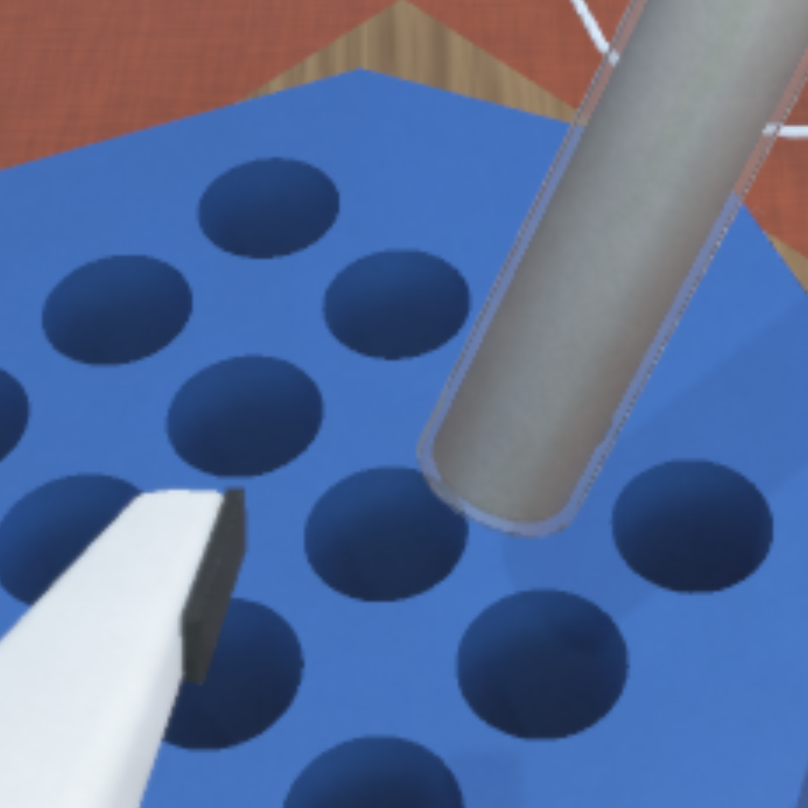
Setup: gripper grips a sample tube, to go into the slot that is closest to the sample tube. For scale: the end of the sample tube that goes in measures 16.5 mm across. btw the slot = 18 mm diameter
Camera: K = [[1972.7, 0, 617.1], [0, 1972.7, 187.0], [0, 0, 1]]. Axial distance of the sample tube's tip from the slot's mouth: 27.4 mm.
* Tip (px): (493, 485)
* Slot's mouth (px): (542, 662)
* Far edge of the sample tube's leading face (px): (482, 439)
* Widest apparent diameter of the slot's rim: 173 px
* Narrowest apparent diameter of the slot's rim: 150 px
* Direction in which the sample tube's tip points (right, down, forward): [-0.42, 0.83, 0.37]
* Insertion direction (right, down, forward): [-0.02, 0.71, 0.71]
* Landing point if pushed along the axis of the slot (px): (500, 642)

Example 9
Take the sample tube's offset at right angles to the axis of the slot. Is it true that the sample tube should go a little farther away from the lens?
No

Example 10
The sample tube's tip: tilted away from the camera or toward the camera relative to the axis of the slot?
Toward

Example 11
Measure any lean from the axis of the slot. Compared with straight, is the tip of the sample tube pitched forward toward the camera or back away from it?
The tip is pitched forward toward the camera.
